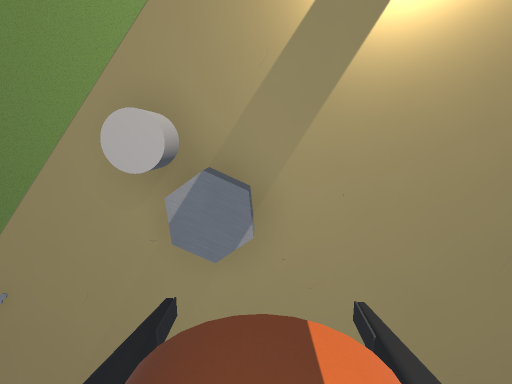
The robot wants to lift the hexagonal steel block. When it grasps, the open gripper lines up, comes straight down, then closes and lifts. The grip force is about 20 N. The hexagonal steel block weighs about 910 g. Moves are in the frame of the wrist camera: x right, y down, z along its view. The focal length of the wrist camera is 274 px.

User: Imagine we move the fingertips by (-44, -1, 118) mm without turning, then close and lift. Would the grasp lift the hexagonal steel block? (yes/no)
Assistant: no
